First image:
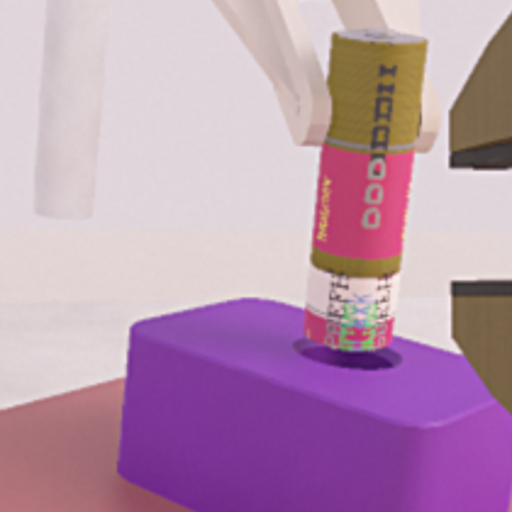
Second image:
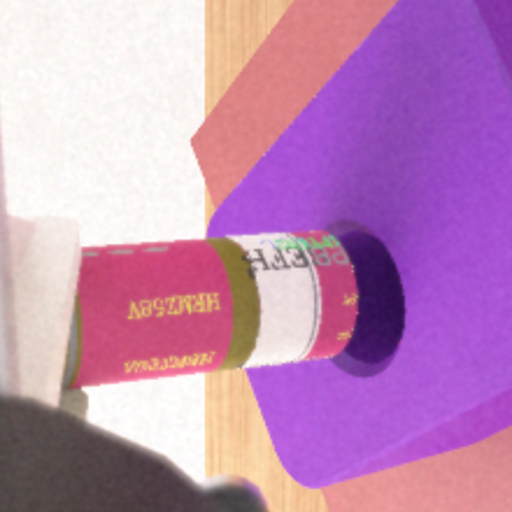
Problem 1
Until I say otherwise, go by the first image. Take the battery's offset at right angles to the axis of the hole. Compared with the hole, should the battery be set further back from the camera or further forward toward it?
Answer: Further back
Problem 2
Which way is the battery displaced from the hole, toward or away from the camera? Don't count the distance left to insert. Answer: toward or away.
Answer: toward
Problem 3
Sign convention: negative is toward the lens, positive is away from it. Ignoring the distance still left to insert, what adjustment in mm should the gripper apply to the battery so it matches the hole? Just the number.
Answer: 2.0
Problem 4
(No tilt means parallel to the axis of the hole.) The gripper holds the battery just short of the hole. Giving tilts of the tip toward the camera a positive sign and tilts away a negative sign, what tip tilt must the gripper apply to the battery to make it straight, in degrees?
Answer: +5°
